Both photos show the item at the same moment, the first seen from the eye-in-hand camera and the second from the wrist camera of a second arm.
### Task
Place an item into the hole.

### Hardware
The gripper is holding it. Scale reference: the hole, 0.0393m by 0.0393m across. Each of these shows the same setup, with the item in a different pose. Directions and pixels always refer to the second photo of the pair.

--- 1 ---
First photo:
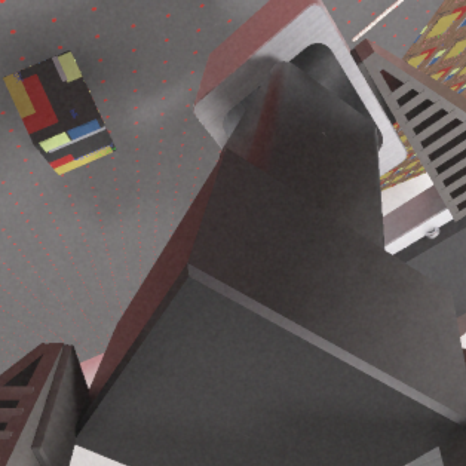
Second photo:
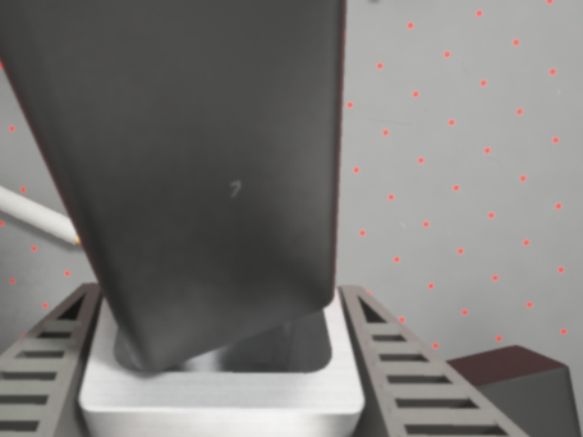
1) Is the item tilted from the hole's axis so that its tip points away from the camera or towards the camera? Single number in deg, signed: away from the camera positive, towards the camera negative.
+1
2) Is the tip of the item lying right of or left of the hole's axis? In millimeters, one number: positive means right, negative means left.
-3
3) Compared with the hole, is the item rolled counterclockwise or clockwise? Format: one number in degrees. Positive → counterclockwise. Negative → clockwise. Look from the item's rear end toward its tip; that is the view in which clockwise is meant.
+20
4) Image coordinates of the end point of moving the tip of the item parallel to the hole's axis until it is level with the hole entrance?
(209, 293)
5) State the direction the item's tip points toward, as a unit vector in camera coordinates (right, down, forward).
[0.15, 0.69, 0.71]

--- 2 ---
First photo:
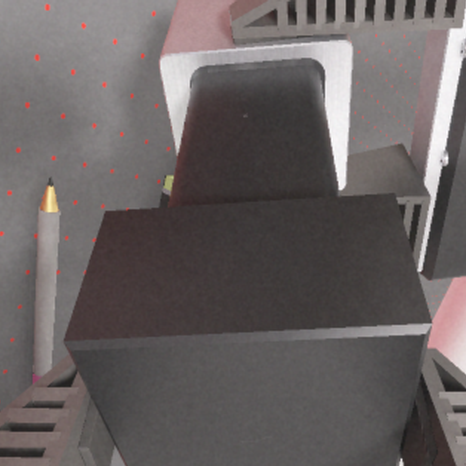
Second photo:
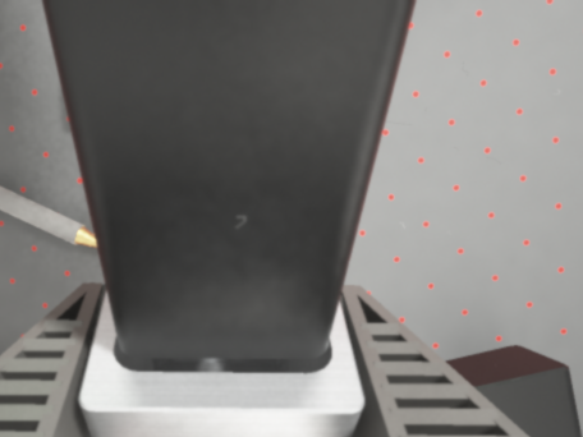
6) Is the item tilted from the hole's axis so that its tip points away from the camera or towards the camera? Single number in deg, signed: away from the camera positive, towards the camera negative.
0
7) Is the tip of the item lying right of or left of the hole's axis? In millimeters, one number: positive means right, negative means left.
0
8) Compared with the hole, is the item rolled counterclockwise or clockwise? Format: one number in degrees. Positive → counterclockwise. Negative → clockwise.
0
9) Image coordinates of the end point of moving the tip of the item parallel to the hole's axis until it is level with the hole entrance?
(222, 292)
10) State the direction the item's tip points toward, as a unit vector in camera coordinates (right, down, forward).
[0.00, 0.71, 0.71]

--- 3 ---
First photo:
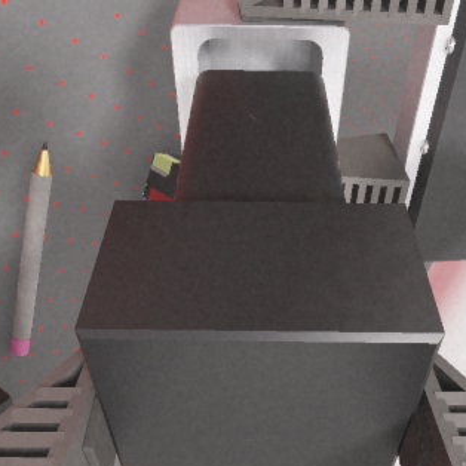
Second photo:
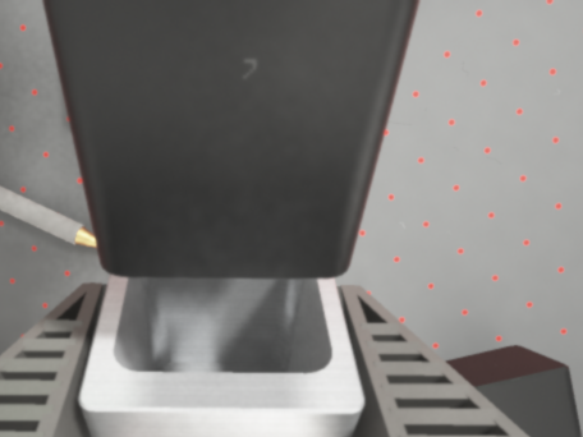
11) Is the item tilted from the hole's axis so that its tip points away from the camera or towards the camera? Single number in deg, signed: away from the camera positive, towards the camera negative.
0
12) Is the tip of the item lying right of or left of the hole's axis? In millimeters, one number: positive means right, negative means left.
0
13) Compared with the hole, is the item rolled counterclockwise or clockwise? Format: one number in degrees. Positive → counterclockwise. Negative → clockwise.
0
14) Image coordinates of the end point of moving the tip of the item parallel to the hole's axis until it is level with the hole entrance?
(222, 294)
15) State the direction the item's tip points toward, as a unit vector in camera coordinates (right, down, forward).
[-0.01, 0.71, 0.71]
